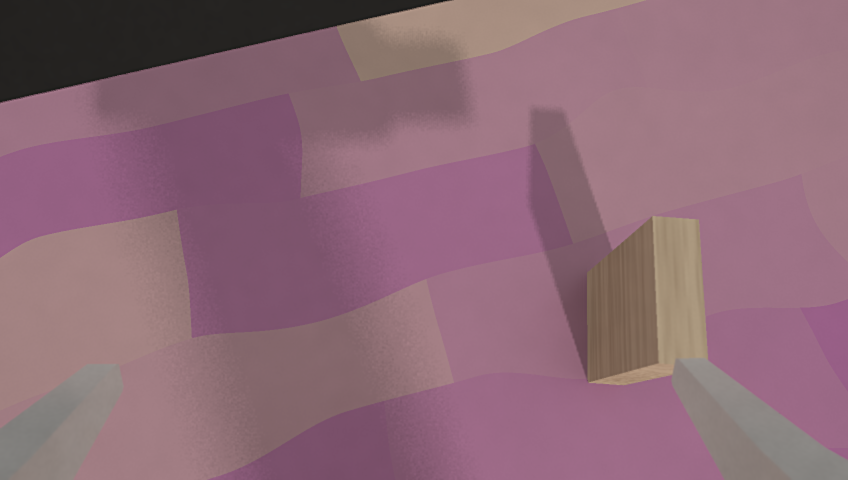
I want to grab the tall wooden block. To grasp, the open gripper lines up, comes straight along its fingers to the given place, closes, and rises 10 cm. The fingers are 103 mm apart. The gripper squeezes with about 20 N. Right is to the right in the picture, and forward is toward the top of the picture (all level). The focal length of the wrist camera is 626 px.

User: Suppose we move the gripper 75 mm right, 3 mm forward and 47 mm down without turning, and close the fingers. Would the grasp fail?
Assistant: Yes.

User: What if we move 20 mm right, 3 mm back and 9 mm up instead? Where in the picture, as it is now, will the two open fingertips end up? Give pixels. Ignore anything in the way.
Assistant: (216, 390) and (812, 383)
